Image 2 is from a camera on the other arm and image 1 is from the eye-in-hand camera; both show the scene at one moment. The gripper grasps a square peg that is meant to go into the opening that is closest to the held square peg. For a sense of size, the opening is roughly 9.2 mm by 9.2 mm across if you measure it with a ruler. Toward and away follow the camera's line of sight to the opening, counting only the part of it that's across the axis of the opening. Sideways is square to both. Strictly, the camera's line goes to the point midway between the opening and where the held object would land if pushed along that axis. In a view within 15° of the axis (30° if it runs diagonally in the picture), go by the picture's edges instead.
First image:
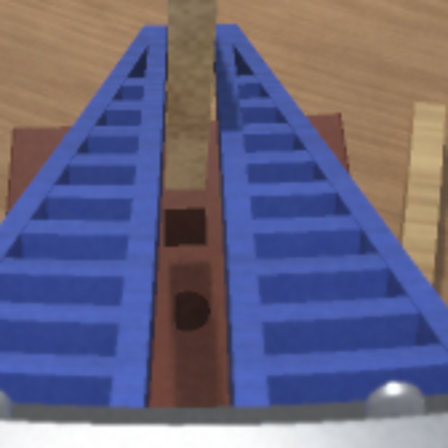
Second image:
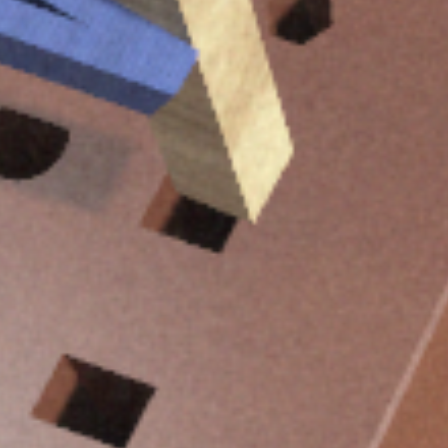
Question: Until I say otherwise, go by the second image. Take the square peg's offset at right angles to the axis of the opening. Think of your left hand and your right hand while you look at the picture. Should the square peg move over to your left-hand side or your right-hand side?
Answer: It should move over to the left-hand side.
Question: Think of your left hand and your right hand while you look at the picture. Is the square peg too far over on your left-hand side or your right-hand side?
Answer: It's too far over on the right-hand side.
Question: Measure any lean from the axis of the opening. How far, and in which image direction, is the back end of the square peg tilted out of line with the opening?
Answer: 2.0° to the right
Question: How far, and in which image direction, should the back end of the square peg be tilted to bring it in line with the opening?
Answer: 2.0° to the left
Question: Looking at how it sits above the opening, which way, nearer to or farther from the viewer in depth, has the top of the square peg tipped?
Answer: Toward the viewer
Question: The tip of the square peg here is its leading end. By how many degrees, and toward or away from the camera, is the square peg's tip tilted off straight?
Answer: 5.2 degrees, away from the camera.
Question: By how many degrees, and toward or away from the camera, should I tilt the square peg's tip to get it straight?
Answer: 5.2 degrees, toward the camera.
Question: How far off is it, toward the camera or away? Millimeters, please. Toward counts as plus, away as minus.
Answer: +5.2 mm
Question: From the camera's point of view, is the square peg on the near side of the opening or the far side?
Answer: The near side.
